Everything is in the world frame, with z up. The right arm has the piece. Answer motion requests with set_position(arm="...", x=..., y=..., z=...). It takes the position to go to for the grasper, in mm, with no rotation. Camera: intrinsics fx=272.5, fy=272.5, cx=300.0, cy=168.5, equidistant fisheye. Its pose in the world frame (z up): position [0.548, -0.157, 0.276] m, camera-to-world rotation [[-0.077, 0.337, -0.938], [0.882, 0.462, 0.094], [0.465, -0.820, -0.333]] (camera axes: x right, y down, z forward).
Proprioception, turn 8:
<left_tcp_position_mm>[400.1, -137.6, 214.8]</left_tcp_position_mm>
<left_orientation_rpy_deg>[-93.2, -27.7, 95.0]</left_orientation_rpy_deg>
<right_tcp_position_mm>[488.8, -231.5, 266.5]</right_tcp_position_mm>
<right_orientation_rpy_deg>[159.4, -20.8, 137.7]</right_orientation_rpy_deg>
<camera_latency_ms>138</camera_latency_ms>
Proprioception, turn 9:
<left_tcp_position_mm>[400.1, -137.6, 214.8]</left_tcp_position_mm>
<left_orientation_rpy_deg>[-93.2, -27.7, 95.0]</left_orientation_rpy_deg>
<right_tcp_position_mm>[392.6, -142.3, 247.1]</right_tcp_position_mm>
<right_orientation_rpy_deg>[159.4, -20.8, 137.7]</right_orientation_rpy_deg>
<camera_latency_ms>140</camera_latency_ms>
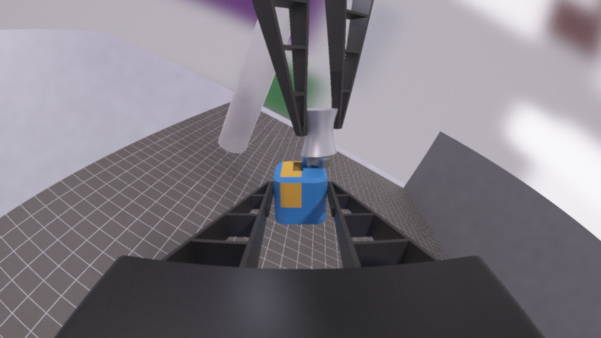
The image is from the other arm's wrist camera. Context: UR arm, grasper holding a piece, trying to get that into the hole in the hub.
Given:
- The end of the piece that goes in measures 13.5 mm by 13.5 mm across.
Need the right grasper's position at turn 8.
[488.8, -231.5, 266.5]
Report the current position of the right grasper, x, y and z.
[392.6, -142.3, 247.1]
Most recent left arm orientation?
[-93.2, -27.7, 95.0]
